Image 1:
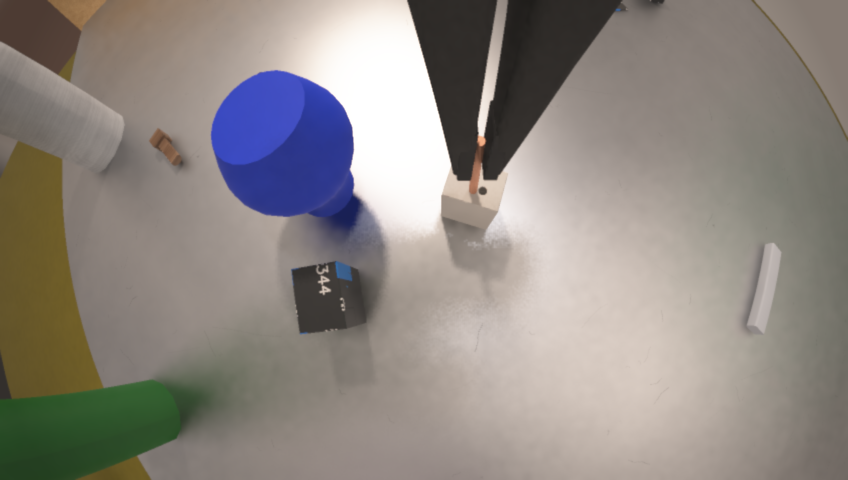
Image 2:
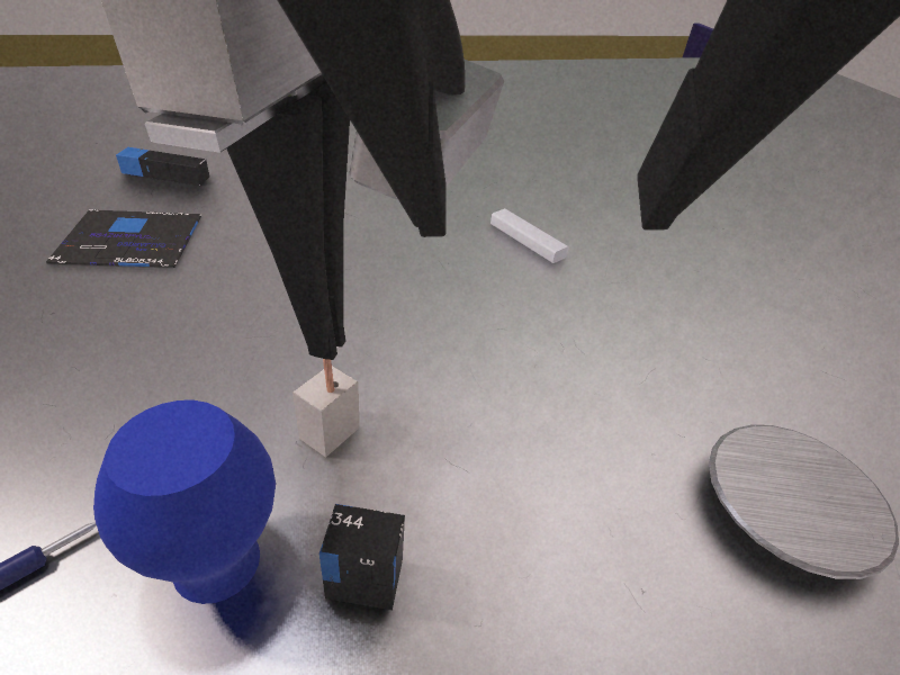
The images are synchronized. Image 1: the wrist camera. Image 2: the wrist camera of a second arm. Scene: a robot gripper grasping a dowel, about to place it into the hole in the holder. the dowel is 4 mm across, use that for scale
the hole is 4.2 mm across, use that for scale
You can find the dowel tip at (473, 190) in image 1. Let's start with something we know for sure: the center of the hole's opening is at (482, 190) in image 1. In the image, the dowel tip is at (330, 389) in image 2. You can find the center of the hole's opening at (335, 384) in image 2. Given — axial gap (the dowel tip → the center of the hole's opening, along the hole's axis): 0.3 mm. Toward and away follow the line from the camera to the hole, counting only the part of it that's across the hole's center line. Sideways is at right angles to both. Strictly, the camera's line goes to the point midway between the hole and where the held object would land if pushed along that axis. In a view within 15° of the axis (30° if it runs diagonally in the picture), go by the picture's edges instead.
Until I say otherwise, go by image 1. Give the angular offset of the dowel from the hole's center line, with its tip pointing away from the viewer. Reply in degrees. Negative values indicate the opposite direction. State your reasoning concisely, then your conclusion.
If it were straight, the dowel would be seen about 20° from end-on
It's seen about 19° from end-on
Its rear end leans 20 - 19 = 1° toward the viewer, so its tip points away from the viewer
Final answer: 1
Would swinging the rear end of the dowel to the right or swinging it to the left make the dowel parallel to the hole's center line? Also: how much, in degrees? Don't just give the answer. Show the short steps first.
Tip at (473, 190)
30 mm back along its center line: (476, 164)
If it were straight, that would be at (480, 164)
The difference has a component of 4.3 px to the left
At about 2.62 px/mm, that's 4.3 / 2.62 = 1.6 mm
Its rear end leans asin(1.6 / 30) = 3° that way, so its tip points to the right
Final answer: Right, 3°
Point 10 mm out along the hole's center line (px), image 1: (485, 183)
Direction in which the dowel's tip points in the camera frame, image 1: [0.10, 0.18, 0.98]
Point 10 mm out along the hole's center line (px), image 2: (334, 371)
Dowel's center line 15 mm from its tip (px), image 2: (328, 370)
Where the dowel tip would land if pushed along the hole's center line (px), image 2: (330, 390)
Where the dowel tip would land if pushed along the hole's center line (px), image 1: (472, 190)
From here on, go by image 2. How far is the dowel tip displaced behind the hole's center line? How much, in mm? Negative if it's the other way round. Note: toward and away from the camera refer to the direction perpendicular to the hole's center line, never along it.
-4.0
